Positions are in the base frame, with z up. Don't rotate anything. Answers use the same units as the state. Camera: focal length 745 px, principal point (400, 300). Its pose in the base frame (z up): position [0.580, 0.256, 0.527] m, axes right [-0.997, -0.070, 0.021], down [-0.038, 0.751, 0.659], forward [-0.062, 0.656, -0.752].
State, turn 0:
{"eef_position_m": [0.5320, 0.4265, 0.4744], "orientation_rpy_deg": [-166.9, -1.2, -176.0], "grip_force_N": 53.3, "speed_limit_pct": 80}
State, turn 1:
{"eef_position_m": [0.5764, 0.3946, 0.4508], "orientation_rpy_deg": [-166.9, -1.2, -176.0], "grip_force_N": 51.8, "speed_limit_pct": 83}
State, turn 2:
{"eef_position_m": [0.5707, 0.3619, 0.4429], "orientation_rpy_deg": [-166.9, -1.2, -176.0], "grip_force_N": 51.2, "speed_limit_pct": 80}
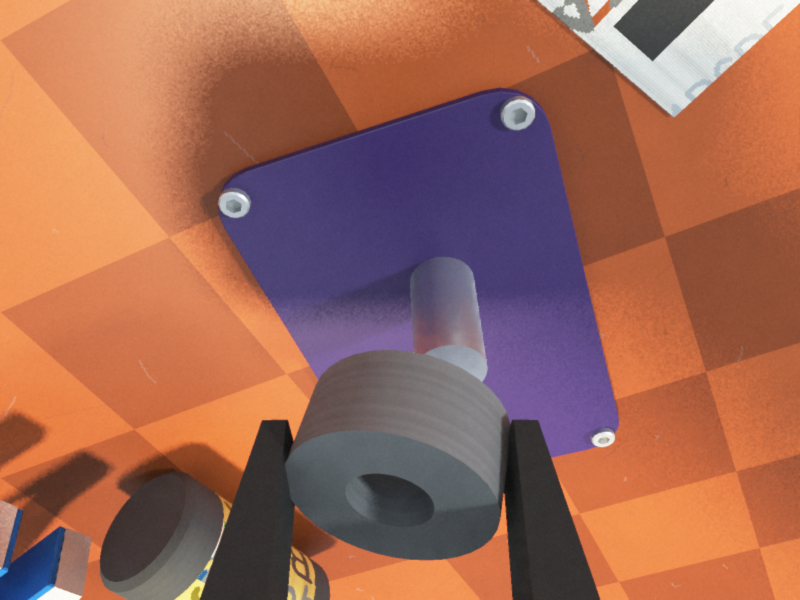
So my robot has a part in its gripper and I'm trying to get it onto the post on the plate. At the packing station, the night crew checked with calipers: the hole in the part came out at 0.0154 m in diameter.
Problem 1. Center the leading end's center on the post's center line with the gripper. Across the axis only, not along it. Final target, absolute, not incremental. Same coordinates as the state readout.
[0.5618, 0.3640, 0.4429]

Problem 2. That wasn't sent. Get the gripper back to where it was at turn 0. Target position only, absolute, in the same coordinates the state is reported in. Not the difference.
[0.5320, 0.4265, 0.4744]

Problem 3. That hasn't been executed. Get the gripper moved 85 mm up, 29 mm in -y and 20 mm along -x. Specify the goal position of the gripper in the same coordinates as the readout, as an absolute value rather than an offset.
[0.5507, 0.3329, 0.5279]
